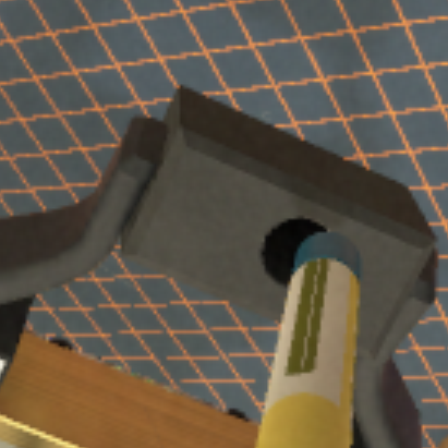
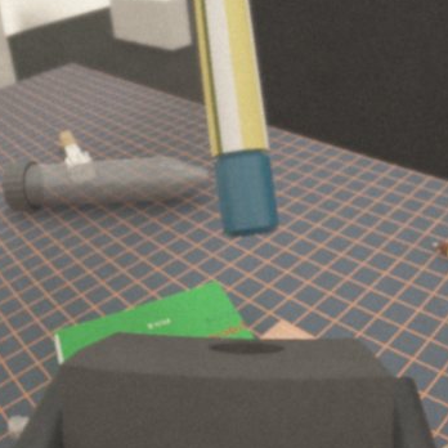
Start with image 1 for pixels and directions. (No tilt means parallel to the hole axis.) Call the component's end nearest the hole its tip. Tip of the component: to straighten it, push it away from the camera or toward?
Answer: Toward
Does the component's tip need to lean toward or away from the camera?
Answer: It needs to lean toward the camera.
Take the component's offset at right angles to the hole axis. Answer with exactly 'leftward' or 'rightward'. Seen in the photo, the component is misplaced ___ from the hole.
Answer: rightward
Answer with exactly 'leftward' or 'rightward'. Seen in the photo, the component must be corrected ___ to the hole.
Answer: leftward
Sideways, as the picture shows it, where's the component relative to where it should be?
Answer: Too far right
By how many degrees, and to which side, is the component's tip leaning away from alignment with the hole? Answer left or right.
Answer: 8 degrees, right
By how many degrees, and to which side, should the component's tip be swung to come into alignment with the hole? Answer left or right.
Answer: 8 degrees, left
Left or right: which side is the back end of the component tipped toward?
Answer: Left
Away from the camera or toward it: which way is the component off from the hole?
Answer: toward
